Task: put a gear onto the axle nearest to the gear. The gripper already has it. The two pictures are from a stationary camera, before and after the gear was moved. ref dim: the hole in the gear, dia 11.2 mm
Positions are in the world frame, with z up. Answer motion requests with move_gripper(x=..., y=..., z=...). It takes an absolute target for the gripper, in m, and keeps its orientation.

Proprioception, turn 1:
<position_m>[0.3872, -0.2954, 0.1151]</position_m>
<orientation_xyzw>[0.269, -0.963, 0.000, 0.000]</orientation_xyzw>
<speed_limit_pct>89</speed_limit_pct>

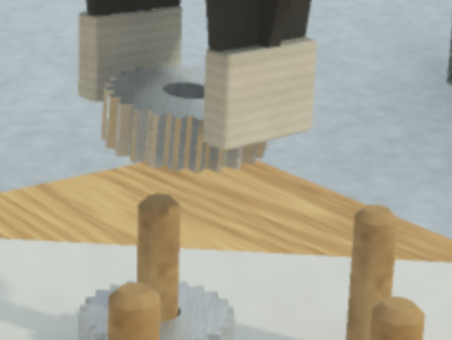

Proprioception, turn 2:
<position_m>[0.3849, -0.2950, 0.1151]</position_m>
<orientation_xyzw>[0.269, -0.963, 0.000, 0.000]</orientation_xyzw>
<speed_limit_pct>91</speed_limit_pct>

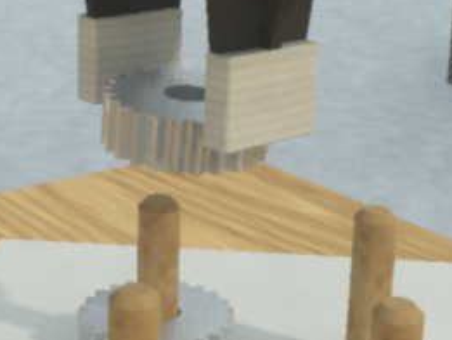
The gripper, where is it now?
[0.3849, -0.2950, 0.1151]
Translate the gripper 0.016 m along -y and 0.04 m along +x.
move_gripper(x=0.4249, y=-0.3110, z=0.1151)
